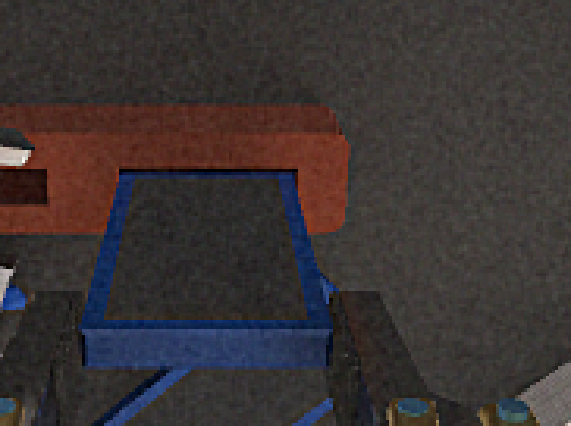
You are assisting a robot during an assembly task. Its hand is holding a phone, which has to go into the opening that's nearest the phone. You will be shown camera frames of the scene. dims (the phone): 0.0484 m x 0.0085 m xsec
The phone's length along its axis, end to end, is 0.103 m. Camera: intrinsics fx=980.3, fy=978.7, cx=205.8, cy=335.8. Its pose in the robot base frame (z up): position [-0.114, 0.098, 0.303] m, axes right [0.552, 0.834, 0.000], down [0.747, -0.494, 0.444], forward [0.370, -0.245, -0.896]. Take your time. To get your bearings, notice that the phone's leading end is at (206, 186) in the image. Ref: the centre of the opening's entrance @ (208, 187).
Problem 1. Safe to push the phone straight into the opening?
Yes. It's lined up and straight, so push it straight in.
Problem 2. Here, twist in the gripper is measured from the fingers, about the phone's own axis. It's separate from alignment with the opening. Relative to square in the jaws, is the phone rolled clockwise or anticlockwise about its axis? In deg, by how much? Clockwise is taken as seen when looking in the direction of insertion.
0.0 degrees
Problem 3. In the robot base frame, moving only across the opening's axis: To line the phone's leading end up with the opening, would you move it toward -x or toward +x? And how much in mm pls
+x, 0.6 mm
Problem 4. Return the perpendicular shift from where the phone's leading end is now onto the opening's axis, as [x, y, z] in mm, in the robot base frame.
[0.6, 0.3, 0.0]
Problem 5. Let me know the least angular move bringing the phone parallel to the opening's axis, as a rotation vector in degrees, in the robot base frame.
[0, 0, 0]
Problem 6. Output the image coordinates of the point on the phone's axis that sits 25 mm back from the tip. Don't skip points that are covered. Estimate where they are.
(206, 215)
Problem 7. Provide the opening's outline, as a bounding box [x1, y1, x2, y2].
[119, 169, 297, 205]
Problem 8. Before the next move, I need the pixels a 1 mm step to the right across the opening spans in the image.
3.5
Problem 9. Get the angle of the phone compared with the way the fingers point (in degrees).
0.1 degrees
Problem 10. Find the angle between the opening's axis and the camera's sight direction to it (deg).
17.7 degrees
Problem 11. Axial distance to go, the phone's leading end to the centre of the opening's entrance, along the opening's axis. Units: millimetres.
Unclear from this far: roughly 0 to 13 mm. A closer look would help.
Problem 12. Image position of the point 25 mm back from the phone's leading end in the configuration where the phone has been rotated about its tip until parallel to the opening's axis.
(206, 215)
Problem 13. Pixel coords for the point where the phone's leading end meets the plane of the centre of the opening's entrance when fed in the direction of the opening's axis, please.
(206, 186)
